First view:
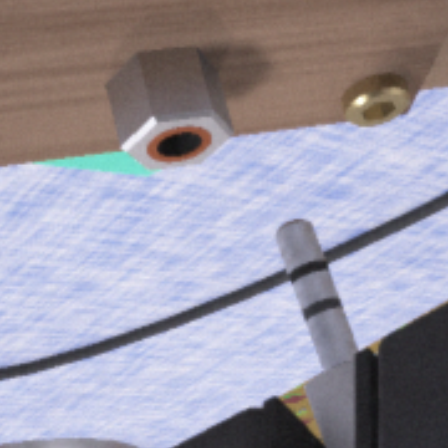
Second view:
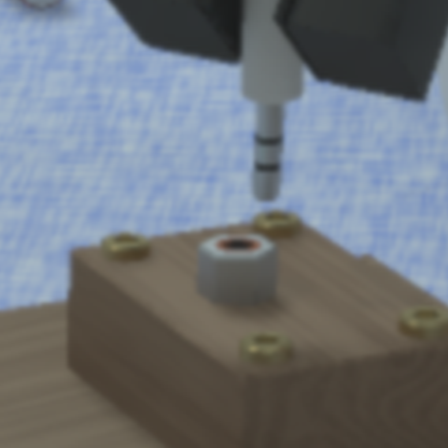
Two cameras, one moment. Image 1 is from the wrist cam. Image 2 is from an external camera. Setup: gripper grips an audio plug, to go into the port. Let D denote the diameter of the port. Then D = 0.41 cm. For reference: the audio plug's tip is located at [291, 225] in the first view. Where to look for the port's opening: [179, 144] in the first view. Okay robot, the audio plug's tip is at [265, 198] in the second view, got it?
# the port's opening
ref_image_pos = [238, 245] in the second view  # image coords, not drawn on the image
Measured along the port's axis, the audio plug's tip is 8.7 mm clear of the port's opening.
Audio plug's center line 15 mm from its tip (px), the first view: [349, 383]
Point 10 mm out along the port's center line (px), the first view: [206, 250]
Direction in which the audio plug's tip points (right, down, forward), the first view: [-0.34, -0.94, 0.11]
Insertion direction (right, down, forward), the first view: [-0.25, -0.95, 0.17]
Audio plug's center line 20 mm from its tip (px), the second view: [274, 45]
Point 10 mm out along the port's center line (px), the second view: [241, 168]
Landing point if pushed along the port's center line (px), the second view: [262, 265]
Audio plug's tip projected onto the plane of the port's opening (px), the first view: [267, 136]

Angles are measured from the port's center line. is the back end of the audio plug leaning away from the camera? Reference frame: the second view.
no

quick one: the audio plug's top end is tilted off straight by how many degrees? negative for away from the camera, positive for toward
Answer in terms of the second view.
+6°

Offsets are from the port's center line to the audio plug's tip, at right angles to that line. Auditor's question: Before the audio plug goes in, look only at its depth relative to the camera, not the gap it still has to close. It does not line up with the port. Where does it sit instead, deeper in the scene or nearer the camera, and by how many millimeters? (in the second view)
Nearer the camera, 7.4 mm

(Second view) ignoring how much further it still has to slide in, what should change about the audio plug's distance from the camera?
make it farther

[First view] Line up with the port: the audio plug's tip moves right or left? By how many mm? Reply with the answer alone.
Left, 7.6 mm
